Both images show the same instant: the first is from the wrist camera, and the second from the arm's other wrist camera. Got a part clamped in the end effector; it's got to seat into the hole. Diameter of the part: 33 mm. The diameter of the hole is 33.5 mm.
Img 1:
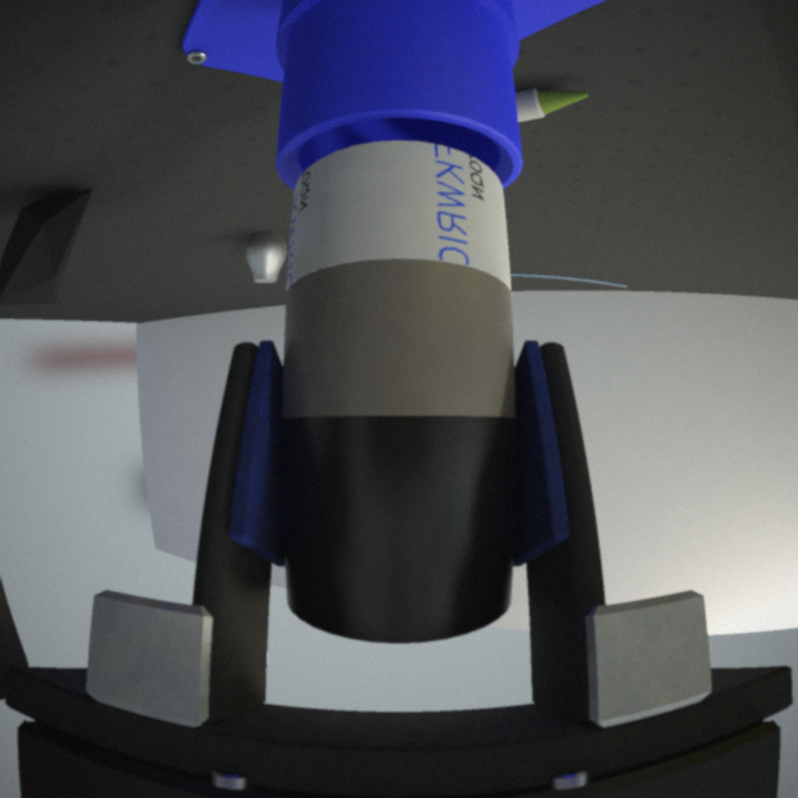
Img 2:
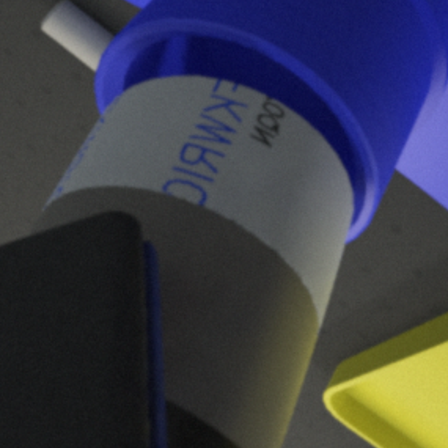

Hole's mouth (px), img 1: (399, 173)
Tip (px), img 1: (398, 199)
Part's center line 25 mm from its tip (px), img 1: (398, 352)
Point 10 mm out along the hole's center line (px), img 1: (400, 228)
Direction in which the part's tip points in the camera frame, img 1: [0.00, -1.00, 0.07]
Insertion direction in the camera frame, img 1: [-0.01, -1.00, -0.09]
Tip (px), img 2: (221, 181)
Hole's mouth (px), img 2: (227, 150)
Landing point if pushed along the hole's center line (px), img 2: (240, 151)
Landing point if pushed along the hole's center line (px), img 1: (398, 168)
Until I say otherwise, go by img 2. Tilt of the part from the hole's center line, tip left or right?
Left
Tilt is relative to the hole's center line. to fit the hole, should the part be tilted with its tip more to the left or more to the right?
right
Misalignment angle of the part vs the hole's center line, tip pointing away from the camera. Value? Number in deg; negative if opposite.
6
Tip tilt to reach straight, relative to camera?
6° toward the camera.
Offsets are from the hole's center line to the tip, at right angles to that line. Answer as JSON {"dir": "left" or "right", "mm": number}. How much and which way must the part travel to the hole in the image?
{"dir": "left", "mm": 1.5}
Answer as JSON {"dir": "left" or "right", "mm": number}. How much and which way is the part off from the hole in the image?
{"dir": "right", "mm": 1.5}
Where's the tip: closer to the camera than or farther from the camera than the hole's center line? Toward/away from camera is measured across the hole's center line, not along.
Closer
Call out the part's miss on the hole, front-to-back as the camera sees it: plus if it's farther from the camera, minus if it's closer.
-1.4 mm
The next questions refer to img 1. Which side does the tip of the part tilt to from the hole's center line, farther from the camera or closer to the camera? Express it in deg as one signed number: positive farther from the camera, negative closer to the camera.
9
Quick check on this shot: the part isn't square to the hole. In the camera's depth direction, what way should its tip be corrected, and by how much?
Toward the camera, 9°
